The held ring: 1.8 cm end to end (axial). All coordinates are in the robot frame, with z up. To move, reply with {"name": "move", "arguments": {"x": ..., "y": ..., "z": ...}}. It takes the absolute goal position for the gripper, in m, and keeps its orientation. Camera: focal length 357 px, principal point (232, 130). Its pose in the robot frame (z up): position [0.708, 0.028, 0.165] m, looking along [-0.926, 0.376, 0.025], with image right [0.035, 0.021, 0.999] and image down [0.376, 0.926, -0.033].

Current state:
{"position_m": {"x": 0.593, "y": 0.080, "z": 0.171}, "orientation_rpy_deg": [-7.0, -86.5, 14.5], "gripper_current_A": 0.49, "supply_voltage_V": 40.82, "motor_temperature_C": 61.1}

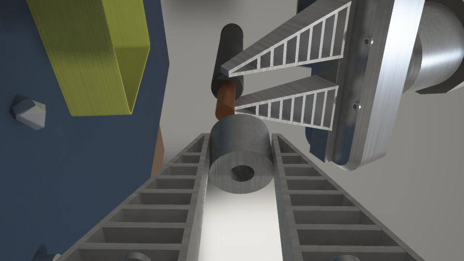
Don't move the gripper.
{"name": "move", "arguments": {"x": 0.593, "y": 0.080, "z": 0.171}}
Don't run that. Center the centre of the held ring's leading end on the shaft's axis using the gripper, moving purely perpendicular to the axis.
{"name": "move", "arguments": {"x": 0.593, "y": 0.079, "z": 0.165}}
